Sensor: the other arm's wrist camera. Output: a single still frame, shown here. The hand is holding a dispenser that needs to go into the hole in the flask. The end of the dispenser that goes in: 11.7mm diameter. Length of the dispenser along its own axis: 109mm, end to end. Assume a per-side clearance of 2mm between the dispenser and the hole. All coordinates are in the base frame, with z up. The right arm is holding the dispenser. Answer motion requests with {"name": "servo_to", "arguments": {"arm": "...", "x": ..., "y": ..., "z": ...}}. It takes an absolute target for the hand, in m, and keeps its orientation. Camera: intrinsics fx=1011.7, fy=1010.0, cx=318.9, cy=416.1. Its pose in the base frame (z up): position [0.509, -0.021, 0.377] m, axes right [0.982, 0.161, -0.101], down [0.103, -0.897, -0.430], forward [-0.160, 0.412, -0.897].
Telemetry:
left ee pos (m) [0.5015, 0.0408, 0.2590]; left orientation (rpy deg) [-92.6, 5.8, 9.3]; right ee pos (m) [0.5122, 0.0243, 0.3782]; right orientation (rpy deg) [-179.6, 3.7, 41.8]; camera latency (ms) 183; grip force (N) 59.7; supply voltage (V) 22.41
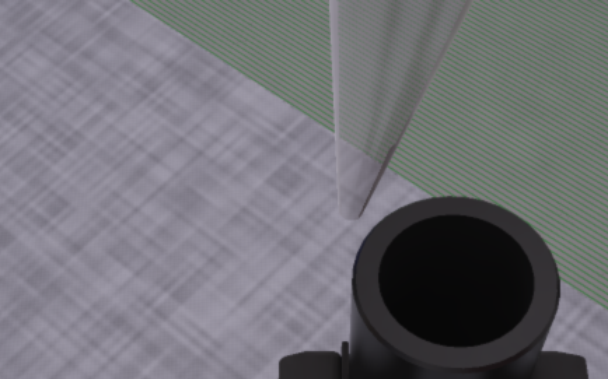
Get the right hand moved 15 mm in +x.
{"name": "servo_to", "arguments": {"arm": "right", "x": 0.5272, "y": 0.0243, "z": 0.3782}}
